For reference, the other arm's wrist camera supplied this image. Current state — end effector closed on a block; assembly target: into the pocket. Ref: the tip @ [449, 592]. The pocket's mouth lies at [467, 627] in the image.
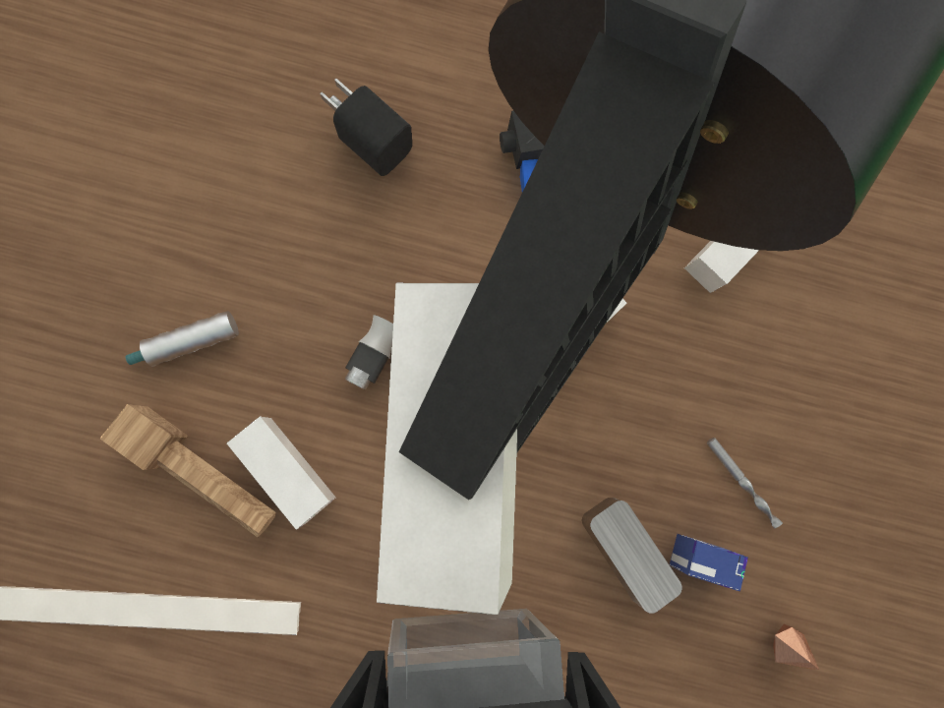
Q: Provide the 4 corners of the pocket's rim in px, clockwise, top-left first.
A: [406, 620], [516, 611], [539, 636], [405, 647]

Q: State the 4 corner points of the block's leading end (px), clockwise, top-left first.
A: [376, 602], [410, 574], [511, 584], [497, 615]

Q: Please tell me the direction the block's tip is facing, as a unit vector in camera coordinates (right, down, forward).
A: [-0.04, 0.99, -0.12]

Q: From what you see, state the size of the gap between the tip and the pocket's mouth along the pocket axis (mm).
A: 8 mm

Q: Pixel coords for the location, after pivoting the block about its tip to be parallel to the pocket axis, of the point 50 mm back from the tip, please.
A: [438, 357]

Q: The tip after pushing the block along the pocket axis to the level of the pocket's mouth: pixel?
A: [451, 634]

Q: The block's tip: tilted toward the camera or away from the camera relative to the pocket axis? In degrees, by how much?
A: Away, 6 degrees

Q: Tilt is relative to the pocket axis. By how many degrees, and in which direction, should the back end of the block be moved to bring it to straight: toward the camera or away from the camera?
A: 6°, away from the camera

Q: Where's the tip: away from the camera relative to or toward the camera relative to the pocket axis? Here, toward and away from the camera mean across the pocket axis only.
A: Toward

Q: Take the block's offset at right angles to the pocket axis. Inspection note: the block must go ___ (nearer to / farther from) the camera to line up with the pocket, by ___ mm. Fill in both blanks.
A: Farther from, 5 mm

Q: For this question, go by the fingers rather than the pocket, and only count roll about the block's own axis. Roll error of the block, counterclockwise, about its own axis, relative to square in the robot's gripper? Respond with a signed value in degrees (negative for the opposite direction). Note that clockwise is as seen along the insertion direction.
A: 1

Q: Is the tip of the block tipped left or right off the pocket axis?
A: Left

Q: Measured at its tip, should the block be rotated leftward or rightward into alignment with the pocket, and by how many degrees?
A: Rightward, 6°

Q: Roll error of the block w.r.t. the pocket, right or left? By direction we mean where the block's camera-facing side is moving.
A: Left

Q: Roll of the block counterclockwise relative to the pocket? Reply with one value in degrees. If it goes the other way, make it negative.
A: -16

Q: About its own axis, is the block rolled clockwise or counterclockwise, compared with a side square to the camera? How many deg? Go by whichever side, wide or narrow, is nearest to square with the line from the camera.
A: Clockwise, 11 degrees
